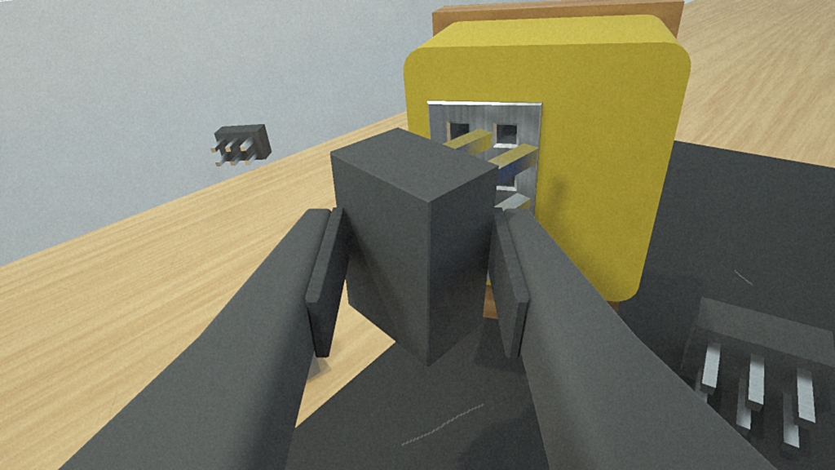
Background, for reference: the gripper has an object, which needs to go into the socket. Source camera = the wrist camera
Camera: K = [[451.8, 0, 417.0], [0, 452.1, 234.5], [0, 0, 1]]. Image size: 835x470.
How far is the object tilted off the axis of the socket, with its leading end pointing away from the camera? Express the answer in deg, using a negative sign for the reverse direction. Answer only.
-7
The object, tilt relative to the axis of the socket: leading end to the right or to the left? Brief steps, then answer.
Leading end at (501, 193)
30 mm back along its center line: (409, 247)
If it were straight, that would be at (476, 269)
The difference has a component of 72.0 px to the left
At about 5.31 px/mm, that's 72.0 / 5.31 = 13.6 mm
Its back end leans asin(13.6 / 30) = 27° that way, so its leading end points to the right
So: right
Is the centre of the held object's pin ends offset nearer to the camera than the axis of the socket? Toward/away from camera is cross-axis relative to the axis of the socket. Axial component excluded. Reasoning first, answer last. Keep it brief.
Leading end at (501, 193), socket at (482, 177)
Gap along the axis ≈ 14.1 mm
Pushed straight in, it lands at (509, 168)
Its miss has a component of 18.0 px nearer to the camera
Scale that way ≈ 3.46 px/mm
Offset = 18.0 / 3.46 = 5.2 mm
So: yes
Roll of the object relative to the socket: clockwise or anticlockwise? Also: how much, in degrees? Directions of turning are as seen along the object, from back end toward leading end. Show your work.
Across its leading end, its midline runs from (495, 241) to (507, 137)
Matched to the socket, that would run from (499, 243) to (503, 136)
So it's rolled about 5° clockwise
So: clockwise, 5 deg
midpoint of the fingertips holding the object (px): (417, 233)
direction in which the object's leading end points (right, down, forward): [0.71, -0.40, 0.58]
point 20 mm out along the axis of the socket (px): (466, 215)
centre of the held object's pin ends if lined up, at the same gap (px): (471, 203)
